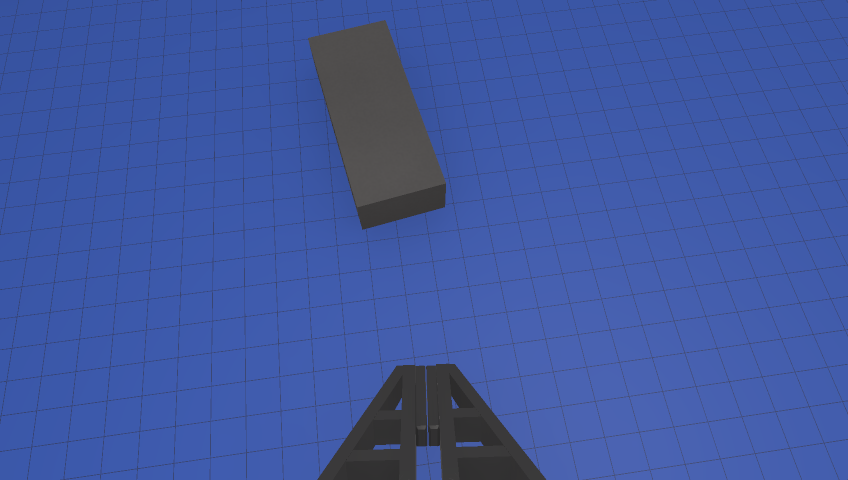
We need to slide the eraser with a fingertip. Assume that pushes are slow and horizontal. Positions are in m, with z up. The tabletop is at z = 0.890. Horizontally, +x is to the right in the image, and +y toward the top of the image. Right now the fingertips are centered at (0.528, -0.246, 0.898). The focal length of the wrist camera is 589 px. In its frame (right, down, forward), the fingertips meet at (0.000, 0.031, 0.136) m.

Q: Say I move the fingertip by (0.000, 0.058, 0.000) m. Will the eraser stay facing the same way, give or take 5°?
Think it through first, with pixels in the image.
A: The push goes from (425, 373) to (424, 160).
In the image, it goes mostly up.
The center of mass is at (374, 120). Projected to the push's height, it's at (373, 116).
The push's line passes right of the center of mass.
Pushing up, right of the center of mass, turns it counterclockwise.
Answer: No
